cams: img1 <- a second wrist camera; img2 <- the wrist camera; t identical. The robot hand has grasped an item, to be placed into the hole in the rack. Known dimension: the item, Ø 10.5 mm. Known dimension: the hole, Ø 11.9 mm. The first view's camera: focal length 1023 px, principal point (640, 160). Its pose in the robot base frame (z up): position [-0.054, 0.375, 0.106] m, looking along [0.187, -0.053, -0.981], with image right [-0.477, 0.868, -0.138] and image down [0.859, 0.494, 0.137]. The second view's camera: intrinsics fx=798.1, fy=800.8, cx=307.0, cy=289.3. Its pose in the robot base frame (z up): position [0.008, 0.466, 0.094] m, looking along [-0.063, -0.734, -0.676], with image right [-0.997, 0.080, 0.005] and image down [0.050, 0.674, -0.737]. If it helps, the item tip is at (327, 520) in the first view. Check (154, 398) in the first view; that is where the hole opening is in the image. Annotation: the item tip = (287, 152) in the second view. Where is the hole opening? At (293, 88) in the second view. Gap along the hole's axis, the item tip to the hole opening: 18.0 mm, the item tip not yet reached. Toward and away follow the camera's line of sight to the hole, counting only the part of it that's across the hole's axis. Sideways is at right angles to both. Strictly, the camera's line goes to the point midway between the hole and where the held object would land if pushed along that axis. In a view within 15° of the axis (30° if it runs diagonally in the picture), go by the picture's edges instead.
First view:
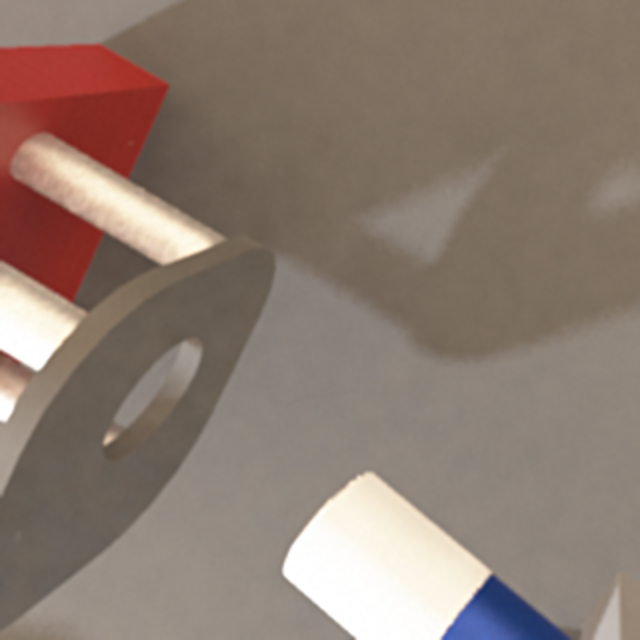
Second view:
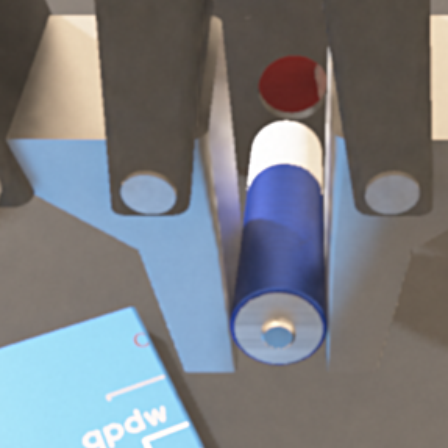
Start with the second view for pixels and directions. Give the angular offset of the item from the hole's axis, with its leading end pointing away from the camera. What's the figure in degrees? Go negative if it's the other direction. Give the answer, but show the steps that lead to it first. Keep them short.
If it were straight, the item would be seen about 33° from end-on
It's seen about 25° from end-on
Its back end leans 33 - 25 = 8° toward the camera, so its leading end points away from the camera
Final answer: 8
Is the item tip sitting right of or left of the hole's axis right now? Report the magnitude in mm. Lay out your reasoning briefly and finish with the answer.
Leading end at (287, 152), hole at (293, 88)
Gap along the axis ≈ 18.0 mm
Pushed straight in, it lands at (280, 94)
Its miss has a component of 13.5 px left
Scale that way ≈ 5.91 px/mm
Offset = 13.5 / 5.91 = 2.3 mm
Final answer: 2.3 mm left
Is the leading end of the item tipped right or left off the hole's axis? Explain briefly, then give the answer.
Leading end at (287, 152)
30 mm back along its center line: (282, 259)
If it were straight, that would be at (301, 284)
The difference has a component of 16.1 px left
At about 8.09 px/mm, that's 16.1 / 8.09 = 2.0 mm
Its back end leans asin(2.0 / 30) = 4° that way, so its leading end points right
Final answer: Right
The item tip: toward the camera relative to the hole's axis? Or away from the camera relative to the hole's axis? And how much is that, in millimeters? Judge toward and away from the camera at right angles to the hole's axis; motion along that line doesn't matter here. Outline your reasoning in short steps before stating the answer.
The second view: leading end at (287, 152), hole at (293, 88)
The first view: leading end at (327, 520), hole at (154, 398)
Let g be the gap along the axis, d the offset away from the second view's camera, and s the offset to the right in the second view
s ≈ -2.3 mm
In the second view it looks 9.3 mm out along the axis: 0.48 g + 0.88 d + 0.02 s = 9.3
In the first view it looks 17.8 mm out along the axis: 0.95 g + 0.23 d - 0.2 s = 17.8
Solving: g = 18.1 mm, d = 0.8 mm
Final answer: 0.8 mm away
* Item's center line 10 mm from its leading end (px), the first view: (414, 594)
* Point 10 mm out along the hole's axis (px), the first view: (252, 457)
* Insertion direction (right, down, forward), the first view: [-0.87, -0.49, 0.05]
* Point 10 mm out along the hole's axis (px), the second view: (297, 119)
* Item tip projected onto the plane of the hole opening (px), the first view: (152, 414)
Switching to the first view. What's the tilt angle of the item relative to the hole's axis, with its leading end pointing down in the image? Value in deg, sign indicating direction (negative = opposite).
-8
